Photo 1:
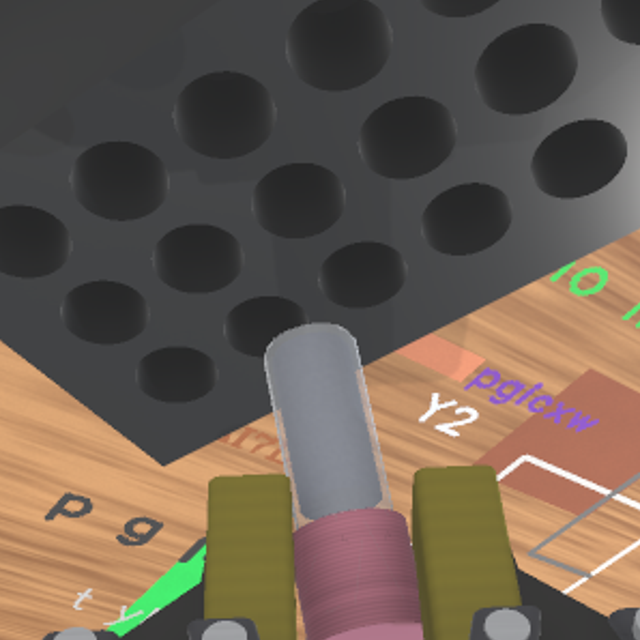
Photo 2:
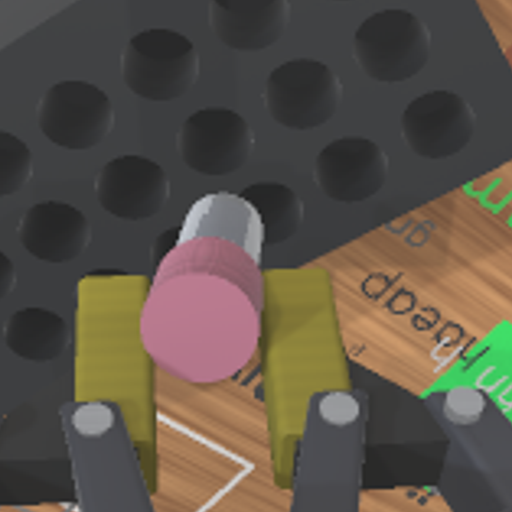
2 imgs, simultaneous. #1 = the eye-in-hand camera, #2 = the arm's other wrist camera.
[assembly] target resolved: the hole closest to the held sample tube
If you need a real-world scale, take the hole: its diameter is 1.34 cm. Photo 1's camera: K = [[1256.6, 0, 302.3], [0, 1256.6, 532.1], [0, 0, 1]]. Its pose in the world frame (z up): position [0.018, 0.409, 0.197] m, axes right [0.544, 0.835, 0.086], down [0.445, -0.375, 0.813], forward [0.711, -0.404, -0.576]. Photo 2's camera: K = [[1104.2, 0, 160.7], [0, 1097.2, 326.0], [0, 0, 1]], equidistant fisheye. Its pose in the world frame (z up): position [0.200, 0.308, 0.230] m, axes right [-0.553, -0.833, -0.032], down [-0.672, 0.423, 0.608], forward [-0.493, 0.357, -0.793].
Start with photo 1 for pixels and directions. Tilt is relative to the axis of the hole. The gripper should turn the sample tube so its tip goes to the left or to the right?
So the tip goes to the right.
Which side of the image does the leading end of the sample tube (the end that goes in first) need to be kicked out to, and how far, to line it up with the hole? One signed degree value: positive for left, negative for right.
-4°
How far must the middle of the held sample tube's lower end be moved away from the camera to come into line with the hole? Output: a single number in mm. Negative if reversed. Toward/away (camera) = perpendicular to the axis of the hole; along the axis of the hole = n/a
0
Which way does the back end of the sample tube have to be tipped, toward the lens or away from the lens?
Toward the lens
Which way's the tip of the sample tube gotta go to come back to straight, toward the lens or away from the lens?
Away
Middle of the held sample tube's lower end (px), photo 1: (308, 345)
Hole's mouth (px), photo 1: (298, 201)
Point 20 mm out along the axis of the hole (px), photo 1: (311, 302)
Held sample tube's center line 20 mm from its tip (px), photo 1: (338, 488)
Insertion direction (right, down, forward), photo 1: [-0.09, -0.81, 0.58]
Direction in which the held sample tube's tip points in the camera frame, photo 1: [-0.18, -0.92, 0.35]
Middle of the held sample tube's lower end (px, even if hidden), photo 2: (223, 228)
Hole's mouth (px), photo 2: (215, 142)
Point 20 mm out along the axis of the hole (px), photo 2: (216, 200)
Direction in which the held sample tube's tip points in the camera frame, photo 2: [0.13, -0.39, 0.91]
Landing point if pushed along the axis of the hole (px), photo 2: (221, 143)
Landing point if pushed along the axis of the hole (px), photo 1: (291, 200)
